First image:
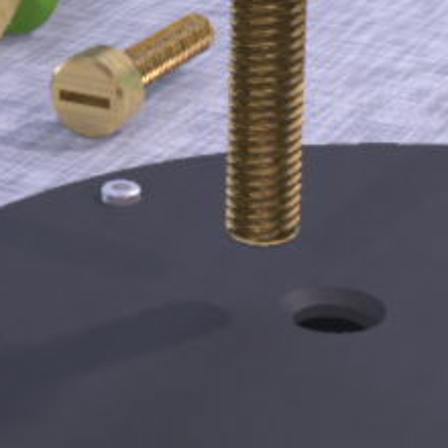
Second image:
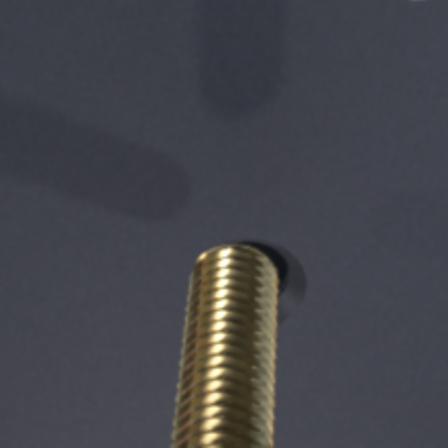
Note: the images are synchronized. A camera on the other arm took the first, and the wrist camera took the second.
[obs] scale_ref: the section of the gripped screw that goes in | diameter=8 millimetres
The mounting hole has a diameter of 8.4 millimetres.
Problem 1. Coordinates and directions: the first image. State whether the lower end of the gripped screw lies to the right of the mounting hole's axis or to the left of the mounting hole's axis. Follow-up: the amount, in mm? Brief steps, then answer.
Tip at (261, 231), mounting hole at (332, 309)
Gap along the axis ≈ 7.9 mm
Pushed straight in, it lands at (259, 297)
Its miss has a component of 73.7 px to the left
Scale that way ≈ 9.34 px/mm
Offset = 73.7 / 9.34 = 7.9 mm
Final answer: 7.9 mm left
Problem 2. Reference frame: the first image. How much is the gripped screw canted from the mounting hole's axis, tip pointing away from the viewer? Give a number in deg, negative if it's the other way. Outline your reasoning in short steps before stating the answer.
Tip at (261, 231)
20 mm back along its center line: (266, 58)
If it were straight, that would be at (269, 53)
The difference has a component of 4.6 px toward the viewer
At about 3.13 px/mm, that's 4.6 / 3.13 = 1.5 mm
Its rear end leans asin(1.5 / 20) = 4° that way, so its tip points away from the viewer
Final answer: 4
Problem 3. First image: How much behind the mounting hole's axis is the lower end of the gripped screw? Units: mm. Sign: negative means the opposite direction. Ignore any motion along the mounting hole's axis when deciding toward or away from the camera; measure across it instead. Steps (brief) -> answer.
The first image: tip at (261, 231), mounting hole at (332, 309)
The second image: tip at (234, 275), mounting hole at (248, 285)
Let g be the gap along the axis, d the offset away from the first image's camera, and s the offset to the right in the first image
s ≈ -7.9 mm
In the first image it looks 7.8 mm out along the axis: 0.9 g + 0.44 d + 0.01 s = 7.8
In the second image it looks -1.2 mm across the axis (right is positive): 0.93 d + 0.37 s = -1.2
Solving: g = 7.8 mm, d = 1.9 mm
Final answer: 1.9
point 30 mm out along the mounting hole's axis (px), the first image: (348, 42)
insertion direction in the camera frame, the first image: [0.01, 0.91, 0.41]
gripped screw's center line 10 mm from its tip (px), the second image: (228, 357)
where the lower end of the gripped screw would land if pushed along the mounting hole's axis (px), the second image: (232, 219)
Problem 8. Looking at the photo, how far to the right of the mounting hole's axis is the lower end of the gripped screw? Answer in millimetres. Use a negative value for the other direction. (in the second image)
-1.3
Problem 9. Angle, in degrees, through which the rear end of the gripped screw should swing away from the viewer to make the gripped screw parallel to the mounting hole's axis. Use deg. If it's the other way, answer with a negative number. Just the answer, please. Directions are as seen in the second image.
-1
